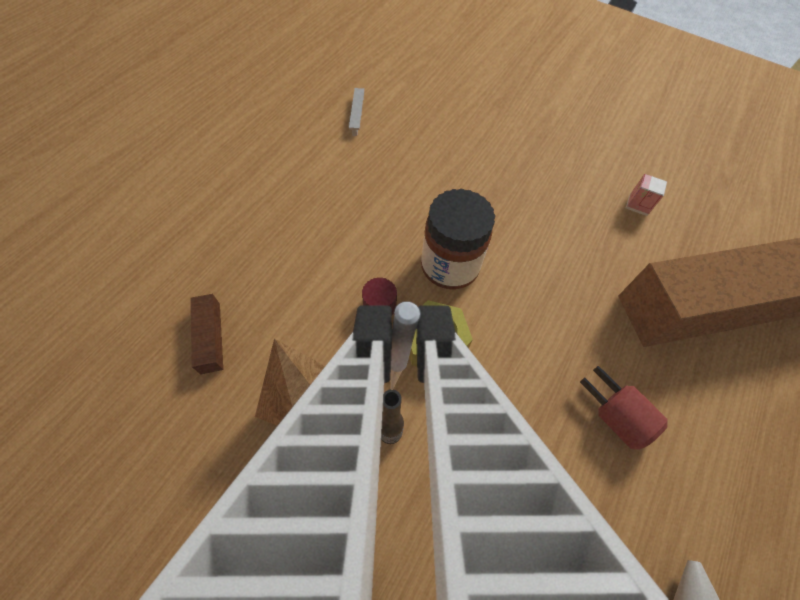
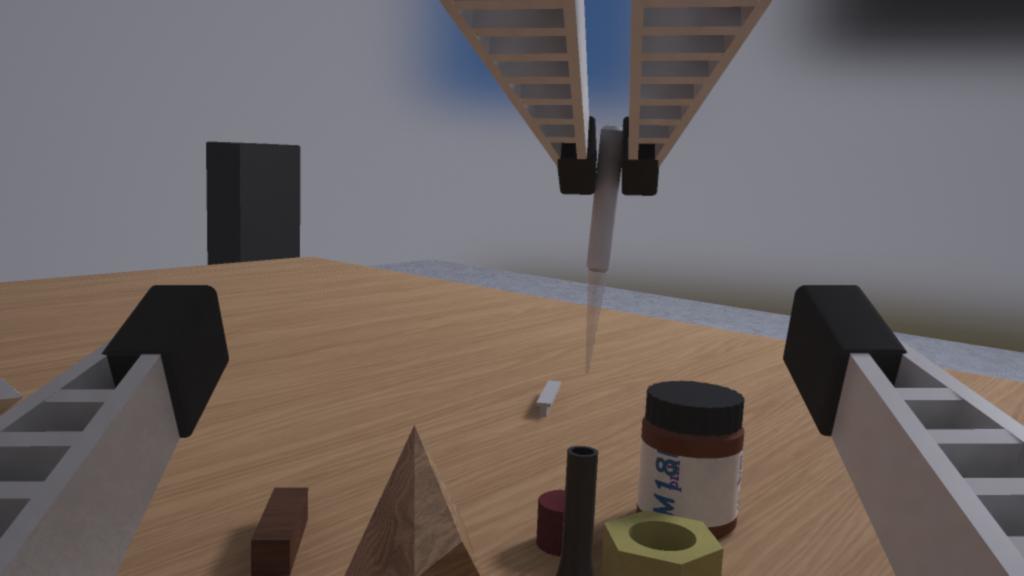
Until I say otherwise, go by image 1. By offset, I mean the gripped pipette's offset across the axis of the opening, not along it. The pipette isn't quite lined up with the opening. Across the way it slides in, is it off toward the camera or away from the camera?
toward

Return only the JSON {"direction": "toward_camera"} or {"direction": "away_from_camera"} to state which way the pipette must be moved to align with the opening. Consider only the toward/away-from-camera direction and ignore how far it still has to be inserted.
{"direction": "away_from_camera"}

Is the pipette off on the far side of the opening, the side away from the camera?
No

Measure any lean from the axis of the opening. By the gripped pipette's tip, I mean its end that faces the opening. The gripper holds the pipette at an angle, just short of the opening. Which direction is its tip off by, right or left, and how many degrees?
Left, 3 degrees

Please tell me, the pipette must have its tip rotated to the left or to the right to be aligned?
To the right.
